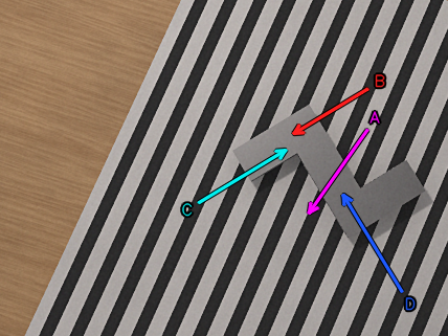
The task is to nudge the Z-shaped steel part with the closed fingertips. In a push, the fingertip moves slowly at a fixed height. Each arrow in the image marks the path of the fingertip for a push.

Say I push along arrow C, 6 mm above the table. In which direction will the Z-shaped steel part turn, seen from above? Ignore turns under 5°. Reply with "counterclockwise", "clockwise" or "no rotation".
clockwise
